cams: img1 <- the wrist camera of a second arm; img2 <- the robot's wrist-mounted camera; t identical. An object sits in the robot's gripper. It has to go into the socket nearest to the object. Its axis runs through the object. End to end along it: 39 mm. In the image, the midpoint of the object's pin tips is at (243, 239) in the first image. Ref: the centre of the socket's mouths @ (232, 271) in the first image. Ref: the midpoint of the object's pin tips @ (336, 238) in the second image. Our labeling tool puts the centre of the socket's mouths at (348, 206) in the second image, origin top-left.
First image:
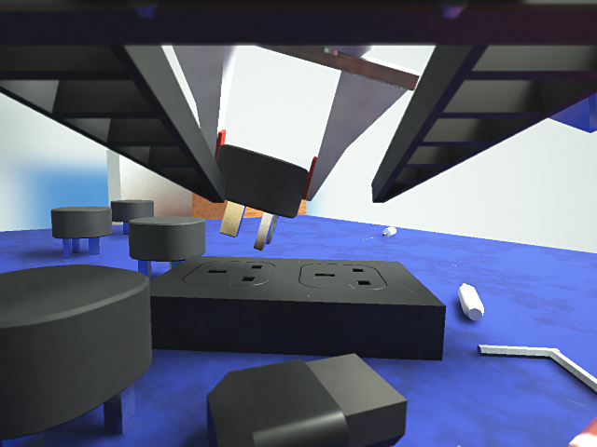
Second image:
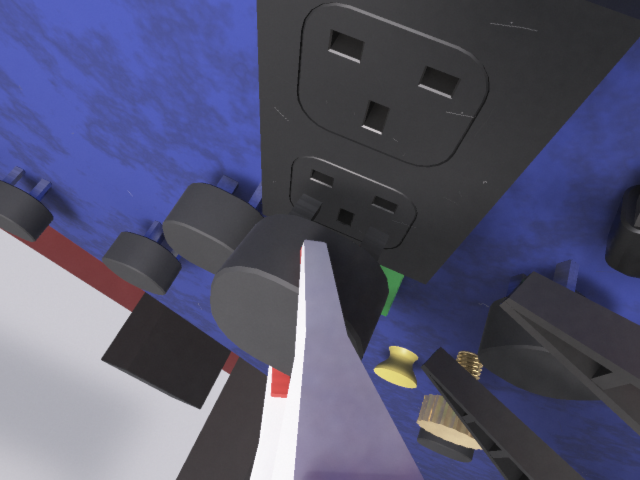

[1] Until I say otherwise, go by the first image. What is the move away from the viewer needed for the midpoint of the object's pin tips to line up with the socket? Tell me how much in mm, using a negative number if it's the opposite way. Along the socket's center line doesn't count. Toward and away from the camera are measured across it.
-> 2.6
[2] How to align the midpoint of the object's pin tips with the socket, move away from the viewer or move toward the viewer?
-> away
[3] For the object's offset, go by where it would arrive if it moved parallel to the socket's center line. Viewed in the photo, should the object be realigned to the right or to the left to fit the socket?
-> Left
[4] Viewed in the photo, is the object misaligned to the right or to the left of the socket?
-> Right
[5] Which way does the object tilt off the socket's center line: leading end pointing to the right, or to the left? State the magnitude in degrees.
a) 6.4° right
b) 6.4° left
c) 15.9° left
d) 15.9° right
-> c
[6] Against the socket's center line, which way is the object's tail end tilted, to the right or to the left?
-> right
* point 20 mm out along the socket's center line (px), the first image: (232, 230)
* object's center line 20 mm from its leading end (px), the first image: (255, 198)
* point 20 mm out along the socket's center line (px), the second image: (325, 254)
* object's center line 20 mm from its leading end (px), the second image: (310, 282)
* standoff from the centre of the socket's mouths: 15.8 mm
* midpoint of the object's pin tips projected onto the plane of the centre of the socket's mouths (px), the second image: (354, 199)
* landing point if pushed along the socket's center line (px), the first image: (243, 272)
